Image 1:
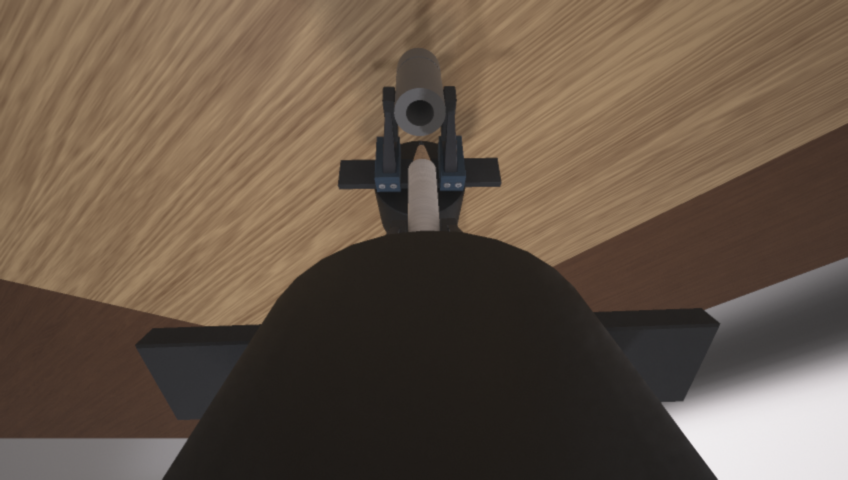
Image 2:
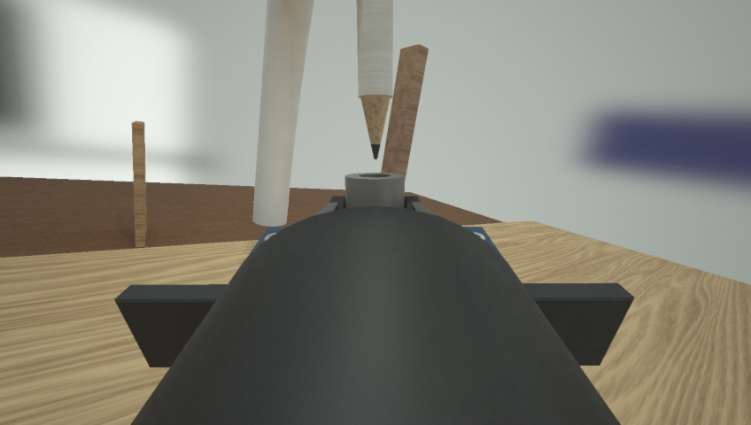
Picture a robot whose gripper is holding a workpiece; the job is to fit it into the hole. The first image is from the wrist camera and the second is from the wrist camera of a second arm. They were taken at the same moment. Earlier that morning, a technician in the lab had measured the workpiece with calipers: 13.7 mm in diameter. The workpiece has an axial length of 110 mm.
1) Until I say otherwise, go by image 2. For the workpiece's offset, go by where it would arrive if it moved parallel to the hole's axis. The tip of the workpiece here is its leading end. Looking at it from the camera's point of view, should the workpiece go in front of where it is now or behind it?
behind
